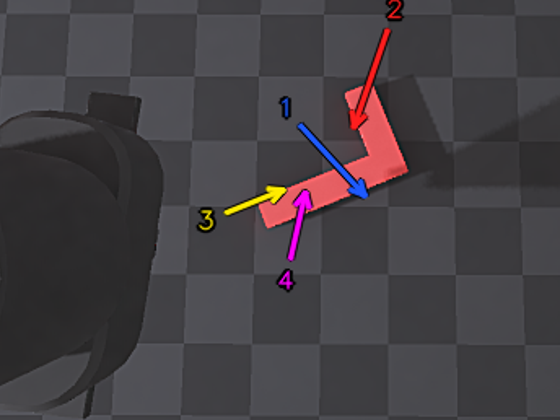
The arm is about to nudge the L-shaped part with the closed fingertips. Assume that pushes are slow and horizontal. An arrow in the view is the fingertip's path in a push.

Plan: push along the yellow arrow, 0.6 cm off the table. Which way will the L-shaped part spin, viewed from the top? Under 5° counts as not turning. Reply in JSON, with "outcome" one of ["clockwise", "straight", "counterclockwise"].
{"outcome": "straight"}

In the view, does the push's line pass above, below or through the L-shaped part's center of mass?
Through it

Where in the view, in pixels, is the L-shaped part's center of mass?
(345, 165)

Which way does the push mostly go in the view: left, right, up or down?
right

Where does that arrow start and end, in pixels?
From (226, 212) to (282, 190)
